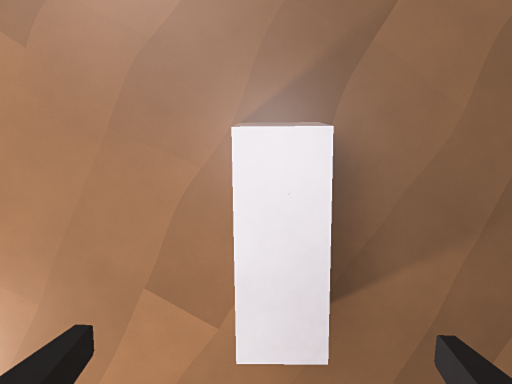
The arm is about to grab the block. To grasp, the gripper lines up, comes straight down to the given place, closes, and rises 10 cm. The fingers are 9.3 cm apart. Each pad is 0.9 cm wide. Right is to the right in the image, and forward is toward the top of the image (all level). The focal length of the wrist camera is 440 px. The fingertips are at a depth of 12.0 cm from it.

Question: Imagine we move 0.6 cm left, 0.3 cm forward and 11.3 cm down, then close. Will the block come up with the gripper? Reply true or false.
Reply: true
